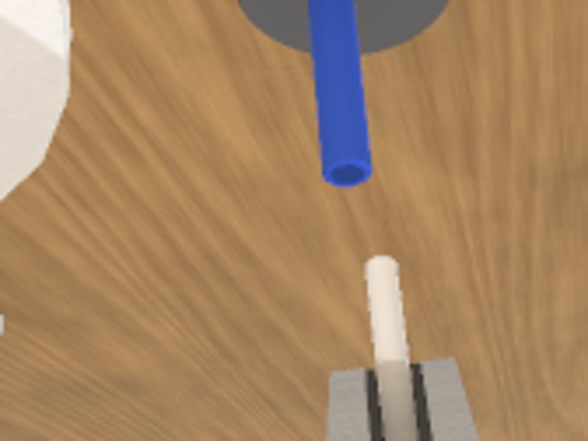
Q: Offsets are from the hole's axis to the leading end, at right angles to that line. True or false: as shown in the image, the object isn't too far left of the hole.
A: True
